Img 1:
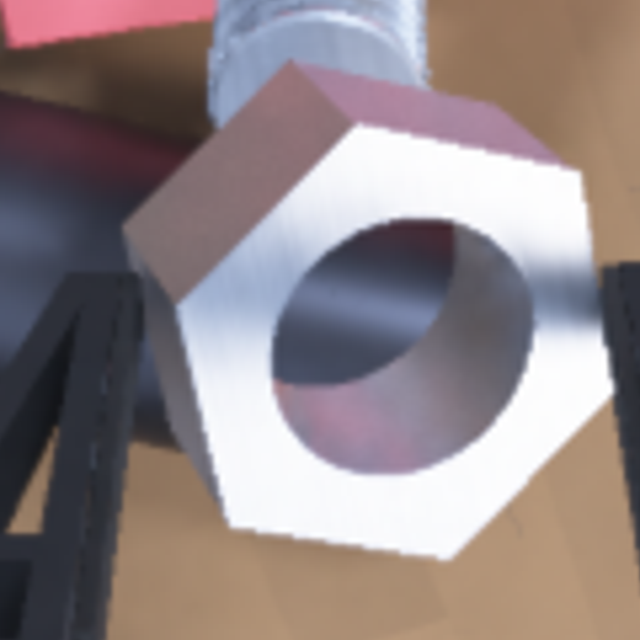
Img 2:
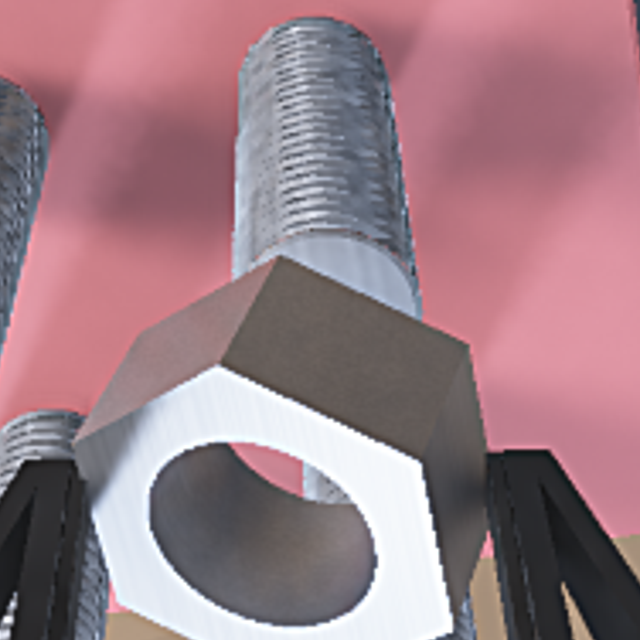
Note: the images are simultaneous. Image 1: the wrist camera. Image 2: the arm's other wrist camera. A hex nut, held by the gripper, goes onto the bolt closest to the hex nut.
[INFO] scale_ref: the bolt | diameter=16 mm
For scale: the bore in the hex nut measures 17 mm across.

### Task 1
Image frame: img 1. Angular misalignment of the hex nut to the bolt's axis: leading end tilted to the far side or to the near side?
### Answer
far side
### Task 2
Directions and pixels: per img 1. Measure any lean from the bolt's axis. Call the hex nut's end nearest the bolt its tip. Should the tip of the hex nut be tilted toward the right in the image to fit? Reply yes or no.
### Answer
yes
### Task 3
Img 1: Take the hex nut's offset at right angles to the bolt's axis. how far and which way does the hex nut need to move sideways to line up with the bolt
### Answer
1.1 mm left
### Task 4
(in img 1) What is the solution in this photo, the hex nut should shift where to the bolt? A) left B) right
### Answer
A
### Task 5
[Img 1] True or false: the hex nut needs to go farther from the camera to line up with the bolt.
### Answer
False
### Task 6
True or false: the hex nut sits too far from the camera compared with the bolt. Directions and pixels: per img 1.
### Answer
True
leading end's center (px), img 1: (333, 265)
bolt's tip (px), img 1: (318, 108)
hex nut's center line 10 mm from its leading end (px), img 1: (384, 325)
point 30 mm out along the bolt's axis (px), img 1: (315, 365)
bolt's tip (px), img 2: (327, 317)
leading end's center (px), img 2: (319, 416)
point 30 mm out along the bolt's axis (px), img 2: (338, 503)
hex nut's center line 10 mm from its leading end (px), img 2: (277, 503)
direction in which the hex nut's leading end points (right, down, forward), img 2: [0.31, -0.53, 0.79]
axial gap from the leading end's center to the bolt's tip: 18.5 mm
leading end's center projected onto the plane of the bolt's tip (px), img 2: (314, 309)
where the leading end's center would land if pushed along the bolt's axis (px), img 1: (334, 117)
